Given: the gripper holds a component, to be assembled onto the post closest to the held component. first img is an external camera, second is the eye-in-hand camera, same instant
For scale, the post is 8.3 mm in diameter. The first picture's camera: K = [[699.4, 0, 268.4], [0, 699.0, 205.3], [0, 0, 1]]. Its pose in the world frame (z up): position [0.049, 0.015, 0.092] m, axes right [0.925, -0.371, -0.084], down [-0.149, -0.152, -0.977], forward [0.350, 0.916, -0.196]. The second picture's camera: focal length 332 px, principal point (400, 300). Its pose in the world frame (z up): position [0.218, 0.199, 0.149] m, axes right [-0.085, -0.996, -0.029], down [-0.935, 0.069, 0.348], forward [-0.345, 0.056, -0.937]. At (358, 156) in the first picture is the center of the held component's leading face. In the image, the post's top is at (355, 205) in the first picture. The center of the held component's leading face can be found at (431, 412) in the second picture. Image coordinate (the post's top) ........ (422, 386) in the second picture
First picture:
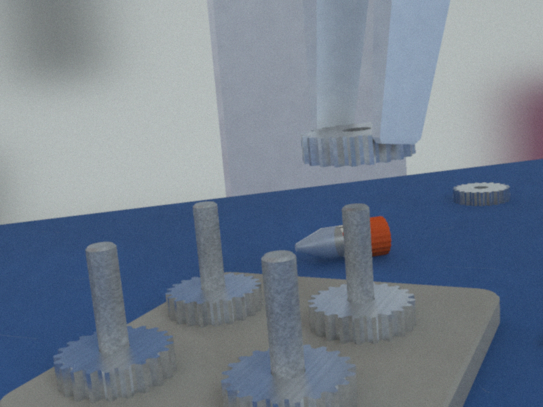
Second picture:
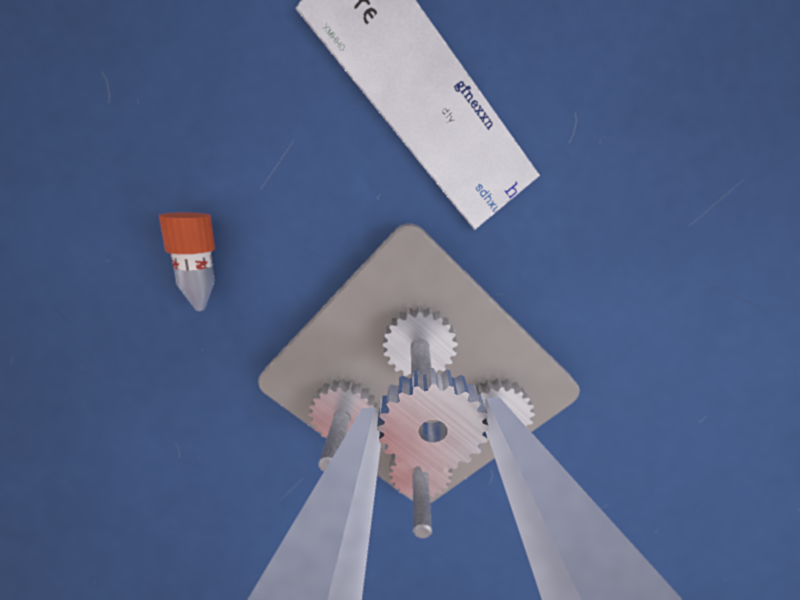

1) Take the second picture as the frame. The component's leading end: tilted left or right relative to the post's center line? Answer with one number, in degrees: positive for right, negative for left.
0
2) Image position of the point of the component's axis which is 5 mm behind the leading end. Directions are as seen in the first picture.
(357, 139)
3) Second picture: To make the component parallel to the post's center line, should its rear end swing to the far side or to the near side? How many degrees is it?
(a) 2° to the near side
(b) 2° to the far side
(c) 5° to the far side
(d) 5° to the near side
a
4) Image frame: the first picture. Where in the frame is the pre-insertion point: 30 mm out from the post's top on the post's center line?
(349, 106)
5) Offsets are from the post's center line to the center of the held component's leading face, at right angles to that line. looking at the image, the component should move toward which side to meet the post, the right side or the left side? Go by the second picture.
the left side
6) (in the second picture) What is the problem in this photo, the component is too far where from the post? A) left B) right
B
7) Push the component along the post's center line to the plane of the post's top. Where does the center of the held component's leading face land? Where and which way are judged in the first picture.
(361, 206)
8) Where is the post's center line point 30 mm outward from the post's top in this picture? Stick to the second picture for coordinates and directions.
(426, 451)
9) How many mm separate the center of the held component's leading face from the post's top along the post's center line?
15 mm
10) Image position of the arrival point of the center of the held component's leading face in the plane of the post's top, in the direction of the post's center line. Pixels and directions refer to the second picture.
(428, 384)
